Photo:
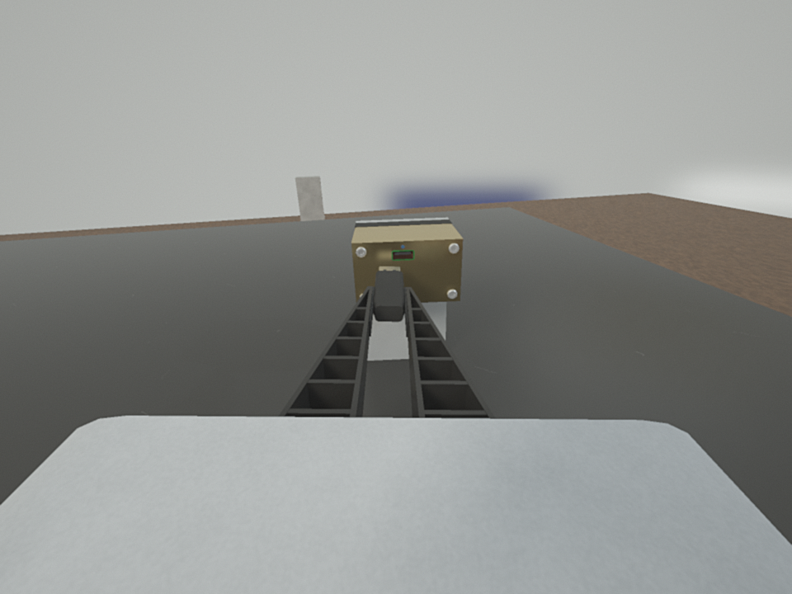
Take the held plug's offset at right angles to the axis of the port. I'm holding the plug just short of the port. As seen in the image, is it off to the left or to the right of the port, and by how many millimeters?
To the left, 8.9 mm
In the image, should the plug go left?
No
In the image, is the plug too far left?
Yes
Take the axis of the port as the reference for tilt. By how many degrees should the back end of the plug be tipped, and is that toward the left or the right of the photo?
2°, toward the right.
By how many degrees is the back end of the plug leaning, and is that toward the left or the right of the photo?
2°, toward the left.
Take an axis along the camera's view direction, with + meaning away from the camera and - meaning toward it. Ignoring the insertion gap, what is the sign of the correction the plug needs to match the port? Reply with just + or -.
-
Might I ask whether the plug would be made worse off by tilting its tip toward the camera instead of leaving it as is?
Yes
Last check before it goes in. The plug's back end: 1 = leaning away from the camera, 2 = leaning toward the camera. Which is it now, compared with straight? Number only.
1
